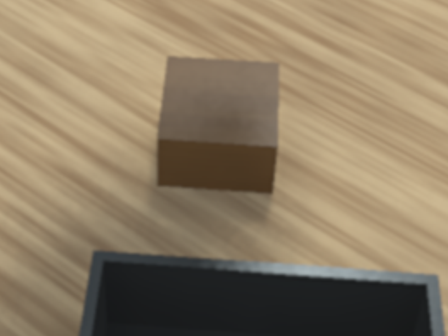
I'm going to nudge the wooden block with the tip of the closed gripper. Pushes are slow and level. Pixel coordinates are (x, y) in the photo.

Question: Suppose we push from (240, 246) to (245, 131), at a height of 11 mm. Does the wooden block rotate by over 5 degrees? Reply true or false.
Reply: true

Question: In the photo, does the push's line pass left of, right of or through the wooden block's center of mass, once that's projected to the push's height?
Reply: Right of it

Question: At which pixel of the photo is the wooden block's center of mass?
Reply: (219, 123)
